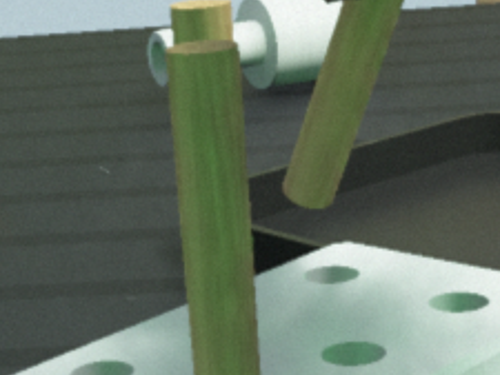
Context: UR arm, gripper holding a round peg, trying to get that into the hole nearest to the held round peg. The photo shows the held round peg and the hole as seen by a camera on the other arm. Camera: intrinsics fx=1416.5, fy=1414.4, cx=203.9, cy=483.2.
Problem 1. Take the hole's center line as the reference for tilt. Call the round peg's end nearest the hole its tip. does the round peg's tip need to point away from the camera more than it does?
no

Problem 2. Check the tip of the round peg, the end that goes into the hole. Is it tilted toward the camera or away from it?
Away from it

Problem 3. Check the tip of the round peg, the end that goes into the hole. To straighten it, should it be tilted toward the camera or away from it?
Toward the camera

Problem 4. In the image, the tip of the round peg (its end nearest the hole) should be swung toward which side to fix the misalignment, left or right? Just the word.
right

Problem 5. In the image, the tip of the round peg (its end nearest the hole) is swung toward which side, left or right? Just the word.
left

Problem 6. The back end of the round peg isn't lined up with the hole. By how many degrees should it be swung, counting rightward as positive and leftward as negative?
-18°

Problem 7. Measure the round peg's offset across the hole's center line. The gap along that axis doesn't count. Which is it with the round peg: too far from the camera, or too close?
Too far from the camera, 6.3 mm.

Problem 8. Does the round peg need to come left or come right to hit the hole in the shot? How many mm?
Right, 3.0 mm

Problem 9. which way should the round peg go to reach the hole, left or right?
right
